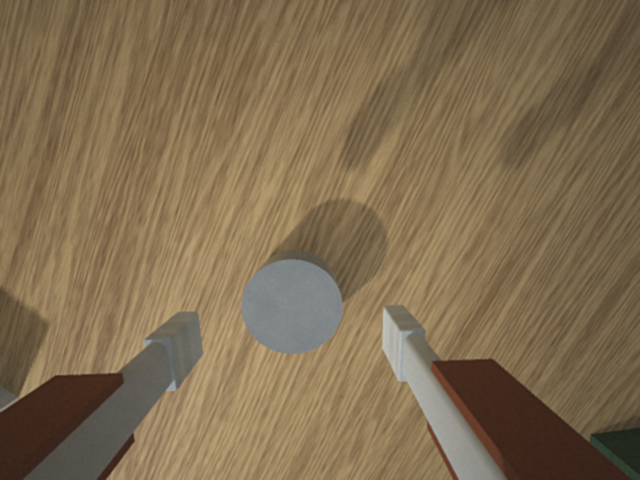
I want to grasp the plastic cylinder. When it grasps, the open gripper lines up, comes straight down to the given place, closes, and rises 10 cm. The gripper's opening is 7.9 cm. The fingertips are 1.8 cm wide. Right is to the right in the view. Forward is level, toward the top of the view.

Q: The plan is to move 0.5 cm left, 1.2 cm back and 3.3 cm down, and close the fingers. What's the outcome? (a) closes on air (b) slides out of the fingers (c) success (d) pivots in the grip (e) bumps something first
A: a
